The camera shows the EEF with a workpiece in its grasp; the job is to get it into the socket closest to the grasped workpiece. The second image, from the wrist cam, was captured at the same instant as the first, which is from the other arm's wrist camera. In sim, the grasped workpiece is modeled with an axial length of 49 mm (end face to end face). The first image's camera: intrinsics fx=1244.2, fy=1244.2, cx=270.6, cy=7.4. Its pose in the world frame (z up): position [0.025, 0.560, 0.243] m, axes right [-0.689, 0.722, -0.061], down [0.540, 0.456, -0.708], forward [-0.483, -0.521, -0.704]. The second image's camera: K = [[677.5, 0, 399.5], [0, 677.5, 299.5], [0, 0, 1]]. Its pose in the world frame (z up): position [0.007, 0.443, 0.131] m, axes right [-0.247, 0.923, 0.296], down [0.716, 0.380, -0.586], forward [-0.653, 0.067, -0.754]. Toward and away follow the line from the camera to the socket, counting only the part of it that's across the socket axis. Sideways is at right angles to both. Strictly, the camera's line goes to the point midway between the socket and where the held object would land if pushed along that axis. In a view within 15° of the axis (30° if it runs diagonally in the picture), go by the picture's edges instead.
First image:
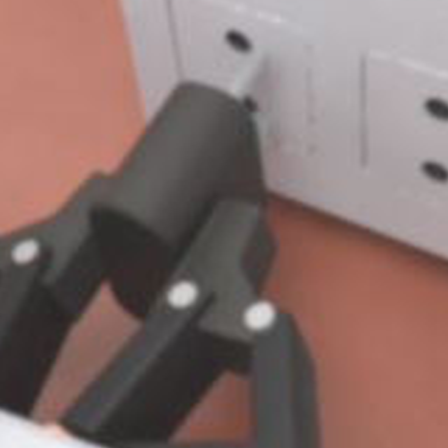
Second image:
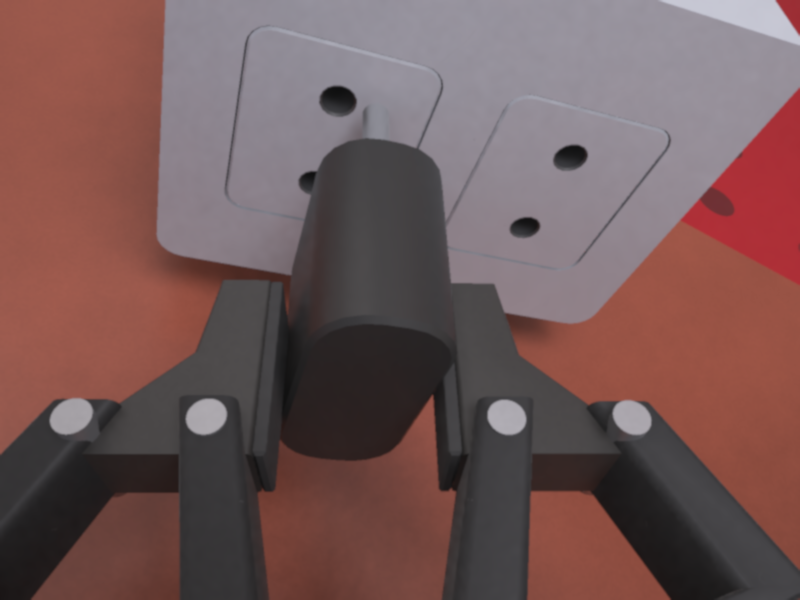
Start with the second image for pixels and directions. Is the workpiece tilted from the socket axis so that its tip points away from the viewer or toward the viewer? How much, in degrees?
toward, 1 degree
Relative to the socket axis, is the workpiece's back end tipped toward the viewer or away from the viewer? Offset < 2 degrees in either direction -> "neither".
neither
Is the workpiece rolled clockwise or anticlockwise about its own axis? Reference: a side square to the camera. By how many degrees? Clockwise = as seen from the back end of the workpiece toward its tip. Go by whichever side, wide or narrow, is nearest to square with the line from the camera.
clockwise, 13 degrees
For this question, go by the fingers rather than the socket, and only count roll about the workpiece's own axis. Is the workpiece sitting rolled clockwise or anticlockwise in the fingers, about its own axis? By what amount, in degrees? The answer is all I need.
clockwise, 13 degrees
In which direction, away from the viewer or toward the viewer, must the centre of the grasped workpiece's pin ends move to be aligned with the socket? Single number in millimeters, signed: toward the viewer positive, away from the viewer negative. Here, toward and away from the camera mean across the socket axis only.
0.2
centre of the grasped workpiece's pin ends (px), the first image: (264, 85)
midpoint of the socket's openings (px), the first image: (241, 73)
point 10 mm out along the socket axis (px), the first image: (218, 107)
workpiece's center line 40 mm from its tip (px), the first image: (165, 236)
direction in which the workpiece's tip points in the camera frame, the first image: [0.45, -0.65, 0.61]
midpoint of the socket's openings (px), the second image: (325, 144)
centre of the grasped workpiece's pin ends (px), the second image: (362, 155)
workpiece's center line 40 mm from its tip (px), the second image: (359, 346)
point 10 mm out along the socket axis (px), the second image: (323, 184)
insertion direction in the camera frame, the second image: [-0.02, -0.79, 0.61]
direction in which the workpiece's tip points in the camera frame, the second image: [-0.03, -0.80, 0.60]
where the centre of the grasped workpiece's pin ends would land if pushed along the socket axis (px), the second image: (362, 148)
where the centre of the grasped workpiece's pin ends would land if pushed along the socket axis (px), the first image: (268, 79)
